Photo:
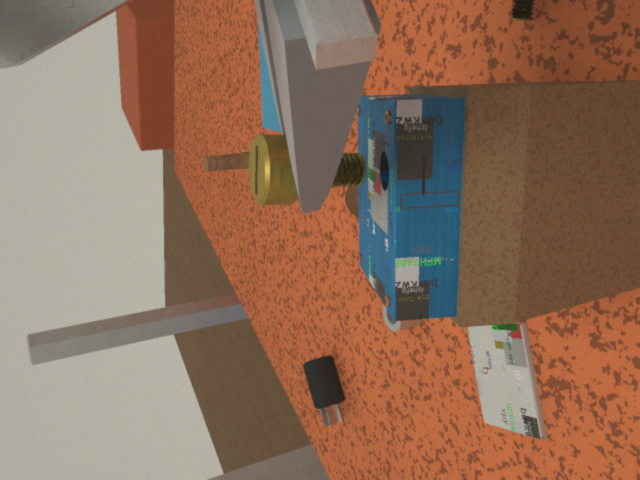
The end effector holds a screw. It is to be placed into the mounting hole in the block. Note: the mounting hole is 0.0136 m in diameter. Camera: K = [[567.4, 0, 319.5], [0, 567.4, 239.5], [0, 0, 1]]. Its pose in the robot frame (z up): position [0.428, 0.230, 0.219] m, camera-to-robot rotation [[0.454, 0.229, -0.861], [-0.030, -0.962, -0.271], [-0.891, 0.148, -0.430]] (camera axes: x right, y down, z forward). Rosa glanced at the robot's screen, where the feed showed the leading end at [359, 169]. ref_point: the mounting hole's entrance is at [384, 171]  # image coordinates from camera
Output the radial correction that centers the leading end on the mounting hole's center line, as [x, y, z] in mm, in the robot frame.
[0.8, -0.8, 0.3]
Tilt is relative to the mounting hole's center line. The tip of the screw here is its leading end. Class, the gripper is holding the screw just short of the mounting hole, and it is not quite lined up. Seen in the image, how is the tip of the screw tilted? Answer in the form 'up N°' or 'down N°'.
down 2.2°
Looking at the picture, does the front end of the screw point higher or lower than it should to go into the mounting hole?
lower
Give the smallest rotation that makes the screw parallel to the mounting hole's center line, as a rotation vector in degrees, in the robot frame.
[4, -14, 2]
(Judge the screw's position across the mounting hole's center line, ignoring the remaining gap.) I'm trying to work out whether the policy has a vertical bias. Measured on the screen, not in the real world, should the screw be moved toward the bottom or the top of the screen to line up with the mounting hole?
Bottom
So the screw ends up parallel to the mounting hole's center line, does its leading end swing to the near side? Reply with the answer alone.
yes
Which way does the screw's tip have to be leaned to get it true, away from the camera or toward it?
Toward
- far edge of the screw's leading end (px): [352, 169]
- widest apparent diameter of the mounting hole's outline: 40 px
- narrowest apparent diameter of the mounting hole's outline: 9 px
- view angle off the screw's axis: 64.7°
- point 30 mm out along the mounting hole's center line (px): [297, 175]
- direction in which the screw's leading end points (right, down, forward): [0.93, -0.05, 0.36]
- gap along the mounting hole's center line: 8.7 mm
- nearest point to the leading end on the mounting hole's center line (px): [359, 172]
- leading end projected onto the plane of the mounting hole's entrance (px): [383, 168]
